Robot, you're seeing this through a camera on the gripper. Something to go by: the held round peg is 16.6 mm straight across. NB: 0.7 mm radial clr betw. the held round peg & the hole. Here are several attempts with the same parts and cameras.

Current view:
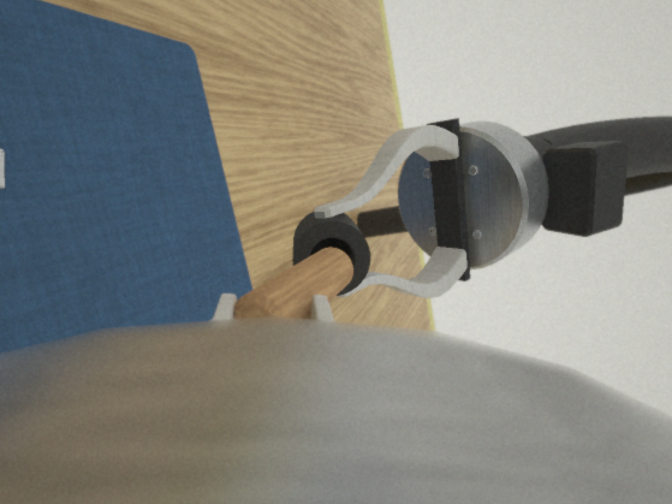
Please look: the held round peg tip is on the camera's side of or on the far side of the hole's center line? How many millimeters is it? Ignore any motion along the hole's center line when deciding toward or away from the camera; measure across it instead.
0 mm
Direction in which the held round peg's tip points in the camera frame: [0.41, -0.25, 0.88]

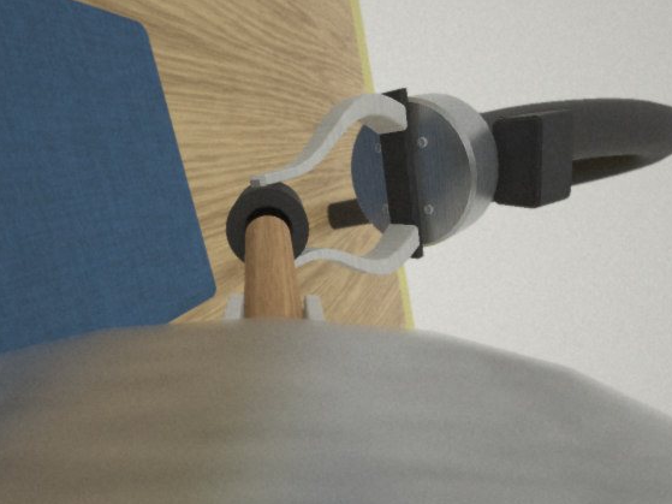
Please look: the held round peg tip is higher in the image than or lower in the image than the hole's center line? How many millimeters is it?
0 mm
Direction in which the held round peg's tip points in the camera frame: [-0.11, -0.55, 0.83]

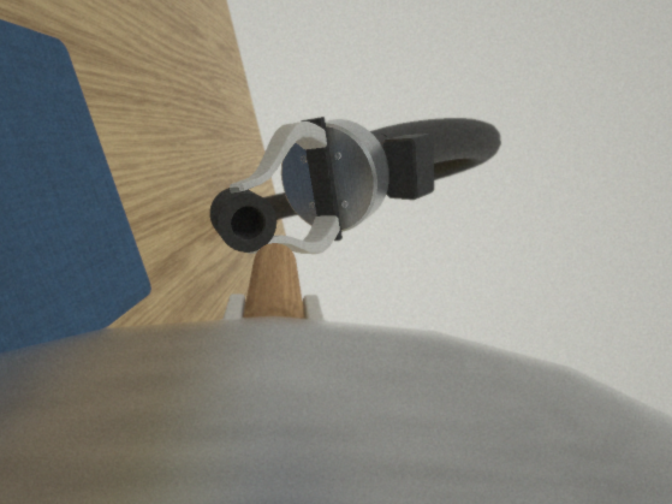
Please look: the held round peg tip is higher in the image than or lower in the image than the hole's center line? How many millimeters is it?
3 mm lower
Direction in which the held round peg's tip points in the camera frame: [-0.06, -0.30, 0.95]

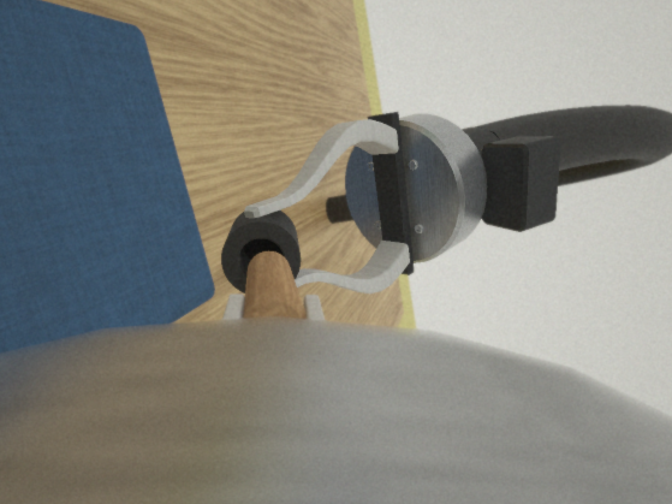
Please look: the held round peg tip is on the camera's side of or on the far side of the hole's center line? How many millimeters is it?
2 mm to the far side
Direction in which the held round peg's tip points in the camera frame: [-0.11, -0.22, 0.97]

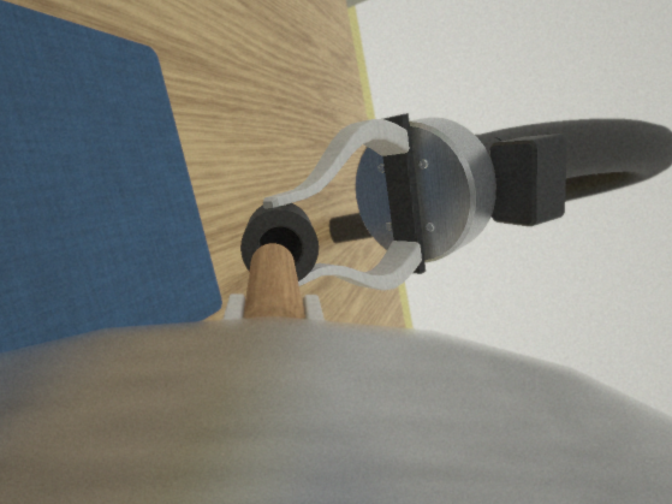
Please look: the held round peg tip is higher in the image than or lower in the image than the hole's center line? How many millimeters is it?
4 mm lower
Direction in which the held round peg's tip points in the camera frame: [-0.08, -0.29, 0.95]

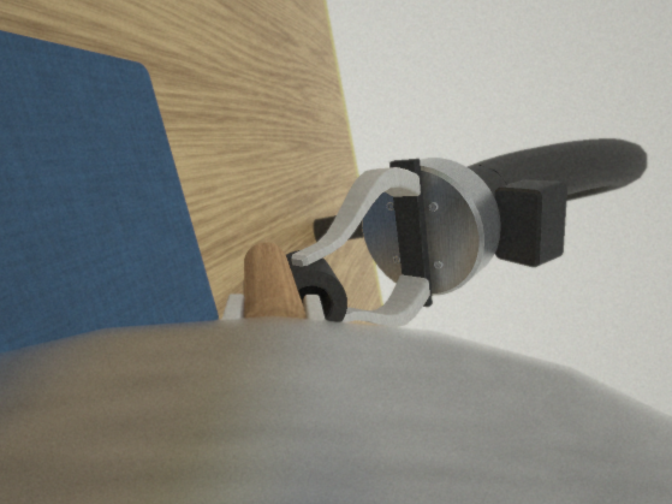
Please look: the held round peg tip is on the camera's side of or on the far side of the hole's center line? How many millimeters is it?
26 mm to the camera's side
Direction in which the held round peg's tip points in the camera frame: [-0.13, -0.30, 0.94]

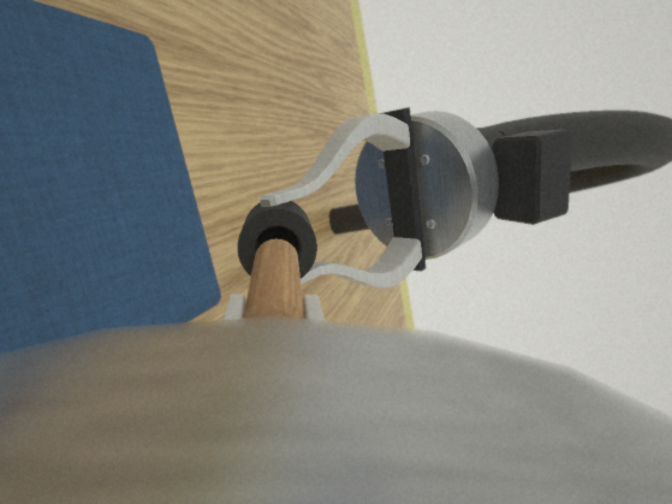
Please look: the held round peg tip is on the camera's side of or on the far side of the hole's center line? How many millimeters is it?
2 mm to the far side
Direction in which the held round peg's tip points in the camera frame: [-0.05, -0.34, 0.94]

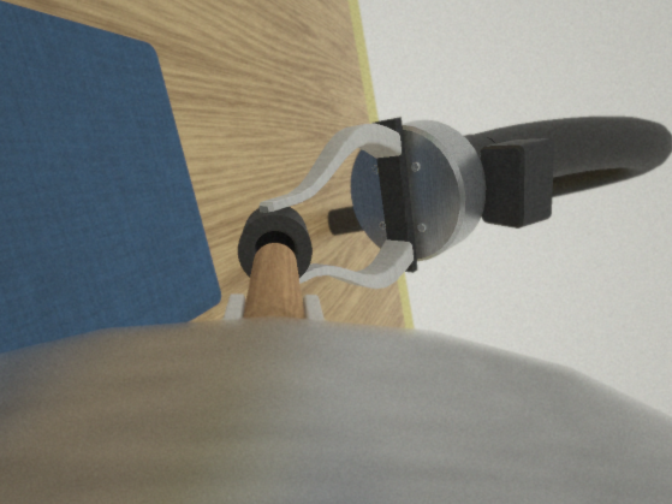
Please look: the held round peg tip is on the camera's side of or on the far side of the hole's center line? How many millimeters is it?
0 mm
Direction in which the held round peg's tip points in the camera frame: [-0.06, -0.30, 0.95]
